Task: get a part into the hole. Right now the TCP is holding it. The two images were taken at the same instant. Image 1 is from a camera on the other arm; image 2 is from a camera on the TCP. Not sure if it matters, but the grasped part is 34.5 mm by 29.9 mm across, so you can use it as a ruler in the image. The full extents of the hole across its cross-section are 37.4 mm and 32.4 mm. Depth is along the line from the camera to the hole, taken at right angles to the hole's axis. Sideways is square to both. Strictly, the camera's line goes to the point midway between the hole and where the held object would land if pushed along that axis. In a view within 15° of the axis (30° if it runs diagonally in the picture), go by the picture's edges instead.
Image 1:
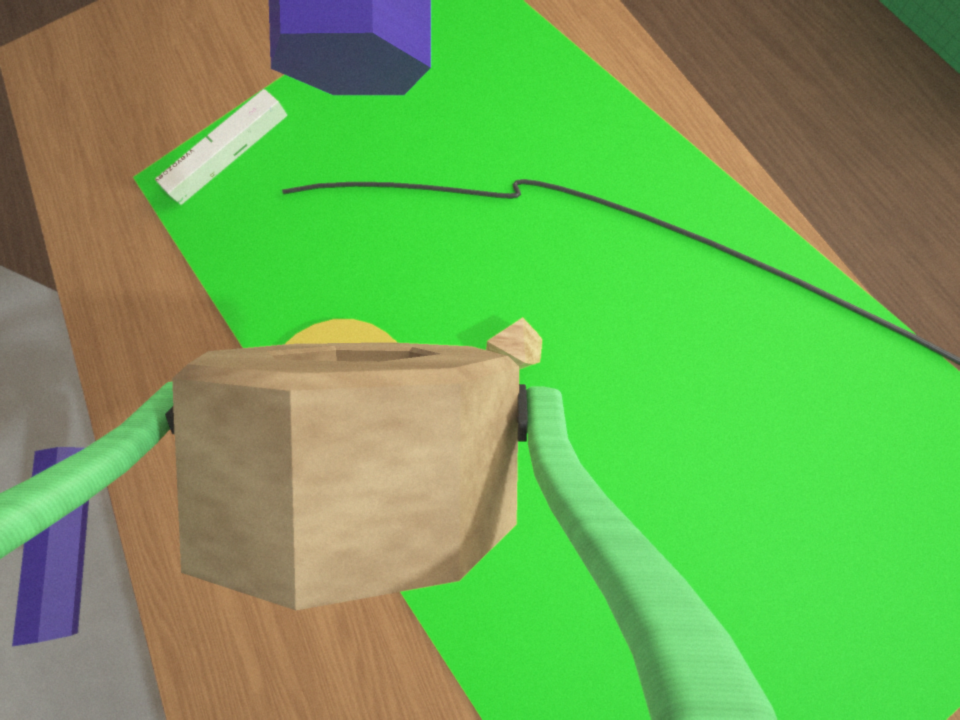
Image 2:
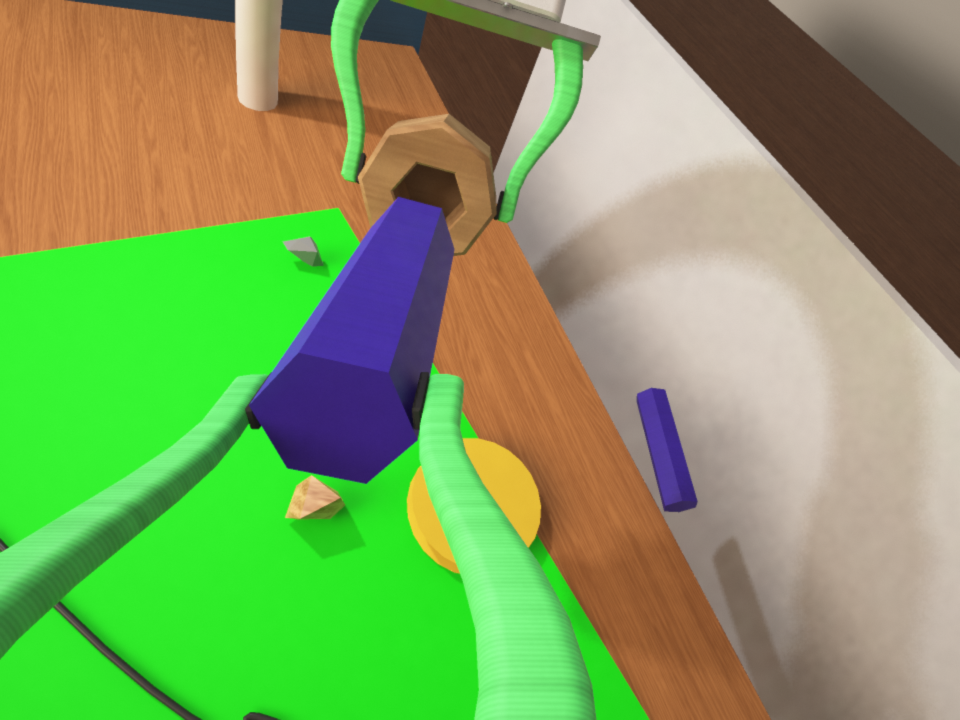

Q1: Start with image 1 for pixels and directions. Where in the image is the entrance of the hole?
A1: (354, 352)

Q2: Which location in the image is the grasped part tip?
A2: (350, 68)

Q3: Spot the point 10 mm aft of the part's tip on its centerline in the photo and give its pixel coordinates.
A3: (349, 18)

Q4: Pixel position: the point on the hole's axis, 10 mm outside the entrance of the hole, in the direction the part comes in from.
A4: (353, 307)

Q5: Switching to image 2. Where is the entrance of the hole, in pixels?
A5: (429, 201)

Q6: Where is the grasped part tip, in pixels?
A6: (413, 238)

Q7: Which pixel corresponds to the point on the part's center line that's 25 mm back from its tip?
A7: (404, 259)

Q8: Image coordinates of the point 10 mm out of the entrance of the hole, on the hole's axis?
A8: (427, 206)

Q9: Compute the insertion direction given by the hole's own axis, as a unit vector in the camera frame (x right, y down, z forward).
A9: [0.01, -0.50, 0.87]

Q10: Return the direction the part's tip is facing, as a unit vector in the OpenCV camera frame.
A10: [0.00, -0.50, 0.87]

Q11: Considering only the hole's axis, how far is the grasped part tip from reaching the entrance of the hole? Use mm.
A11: 60.8 mm

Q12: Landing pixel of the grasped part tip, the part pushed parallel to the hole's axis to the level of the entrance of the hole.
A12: (429, 201)

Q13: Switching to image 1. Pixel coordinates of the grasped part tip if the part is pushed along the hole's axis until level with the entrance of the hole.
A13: (354, 352)

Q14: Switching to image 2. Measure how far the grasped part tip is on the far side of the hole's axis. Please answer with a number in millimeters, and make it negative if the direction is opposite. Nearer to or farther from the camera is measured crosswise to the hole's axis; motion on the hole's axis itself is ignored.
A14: 0.1
